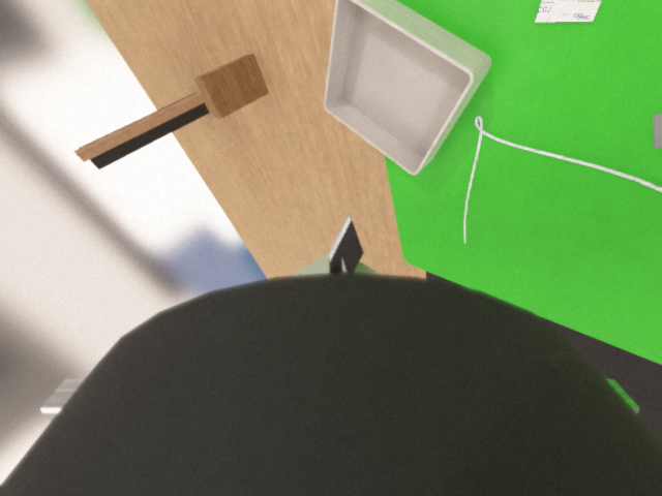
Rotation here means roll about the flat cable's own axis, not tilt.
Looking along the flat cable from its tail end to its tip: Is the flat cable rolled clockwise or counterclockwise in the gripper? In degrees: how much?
Clockwise, 25°
